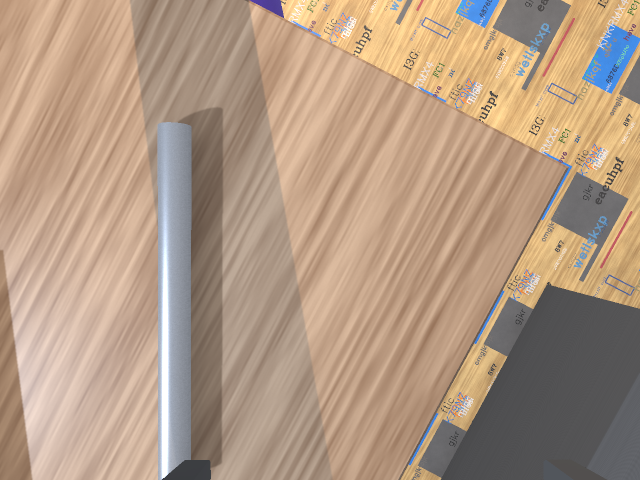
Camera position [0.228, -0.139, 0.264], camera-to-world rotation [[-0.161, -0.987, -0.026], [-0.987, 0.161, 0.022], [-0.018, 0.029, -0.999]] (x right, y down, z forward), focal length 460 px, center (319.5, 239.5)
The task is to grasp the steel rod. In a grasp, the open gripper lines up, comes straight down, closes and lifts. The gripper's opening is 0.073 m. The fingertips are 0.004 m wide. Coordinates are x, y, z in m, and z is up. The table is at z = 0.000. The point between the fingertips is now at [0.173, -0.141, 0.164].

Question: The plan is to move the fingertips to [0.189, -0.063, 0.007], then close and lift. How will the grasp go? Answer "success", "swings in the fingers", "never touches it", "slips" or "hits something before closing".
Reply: success
